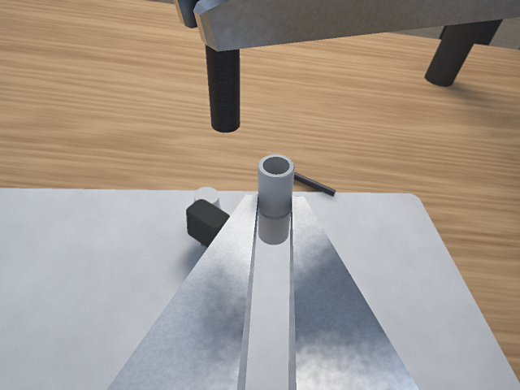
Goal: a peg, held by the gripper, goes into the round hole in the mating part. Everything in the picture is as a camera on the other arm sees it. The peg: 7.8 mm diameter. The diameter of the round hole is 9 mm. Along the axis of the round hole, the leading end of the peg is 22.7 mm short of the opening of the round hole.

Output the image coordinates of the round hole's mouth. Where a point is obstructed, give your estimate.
[276, 165]
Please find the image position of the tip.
[225, 124]
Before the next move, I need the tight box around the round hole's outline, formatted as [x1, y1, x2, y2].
[262, 156, 289, 174]
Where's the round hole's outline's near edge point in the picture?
[276, 174]
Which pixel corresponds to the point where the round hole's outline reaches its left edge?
[262, 165]
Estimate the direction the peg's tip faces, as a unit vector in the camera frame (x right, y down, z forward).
[-0.03, 0.68, 0.73]
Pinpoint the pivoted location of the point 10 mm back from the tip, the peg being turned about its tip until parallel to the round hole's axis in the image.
[223, 90]
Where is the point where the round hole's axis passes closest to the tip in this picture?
[278, 105]
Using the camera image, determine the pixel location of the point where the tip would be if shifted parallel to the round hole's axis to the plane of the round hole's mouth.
[230, 184]
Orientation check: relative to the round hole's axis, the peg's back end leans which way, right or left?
Right
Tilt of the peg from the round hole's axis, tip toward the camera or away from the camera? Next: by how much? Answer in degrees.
Away, 1.3°
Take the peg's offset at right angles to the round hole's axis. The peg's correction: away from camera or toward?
Away from the camera.
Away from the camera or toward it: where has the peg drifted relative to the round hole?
Toward it
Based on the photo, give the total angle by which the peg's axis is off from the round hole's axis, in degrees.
2.3°
